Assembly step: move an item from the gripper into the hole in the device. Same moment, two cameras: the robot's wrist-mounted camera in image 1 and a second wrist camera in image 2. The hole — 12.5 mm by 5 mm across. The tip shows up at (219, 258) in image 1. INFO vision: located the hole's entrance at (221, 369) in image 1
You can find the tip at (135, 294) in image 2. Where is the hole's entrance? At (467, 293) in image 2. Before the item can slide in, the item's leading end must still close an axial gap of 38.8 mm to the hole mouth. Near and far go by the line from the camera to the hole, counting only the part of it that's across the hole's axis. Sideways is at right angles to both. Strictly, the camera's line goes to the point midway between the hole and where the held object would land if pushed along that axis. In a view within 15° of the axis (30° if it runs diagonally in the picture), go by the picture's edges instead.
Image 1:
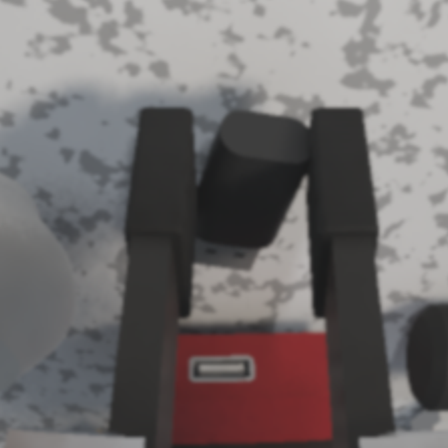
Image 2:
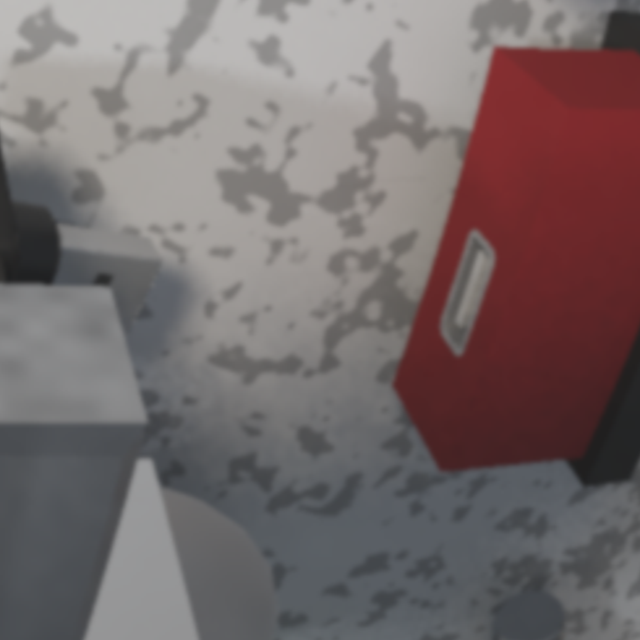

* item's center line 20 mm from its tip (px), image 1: (242, 200)

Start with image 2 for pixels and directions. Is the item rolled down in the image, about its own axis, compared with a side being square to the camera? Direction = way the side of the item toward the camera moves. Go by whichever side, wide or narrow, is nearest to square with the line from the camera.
yes

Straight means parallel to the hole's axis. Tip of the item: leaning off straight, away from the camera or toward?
Away

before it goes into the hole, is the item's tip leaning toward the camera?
no

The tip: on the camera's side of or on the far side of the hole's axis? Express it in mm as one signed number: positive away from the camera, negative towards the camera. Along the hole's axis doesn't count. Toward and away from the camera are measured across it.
-0.1

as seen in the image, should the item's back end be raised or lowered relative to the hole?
it should be lowered.

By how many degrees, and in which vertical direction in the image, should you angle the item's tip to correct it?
4.2° up
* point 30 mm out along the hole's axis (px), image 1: (220, 286)
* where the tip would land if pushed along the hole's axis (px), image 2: (467, 294)
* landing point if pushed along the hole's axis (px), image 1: (221, 369)
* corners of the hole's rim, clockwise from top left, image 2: (473, 234), (492, 257), (459, 351), (443, 327)
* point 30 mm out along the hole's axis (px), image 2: (217, 295)
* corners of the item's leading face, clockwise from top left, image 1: (188, 243), (251, 252), (250, 272), (187, 263)
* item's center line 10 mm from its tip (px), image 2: (48, 283)

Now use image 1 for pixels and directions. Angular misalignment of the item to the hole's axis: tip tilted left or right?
left
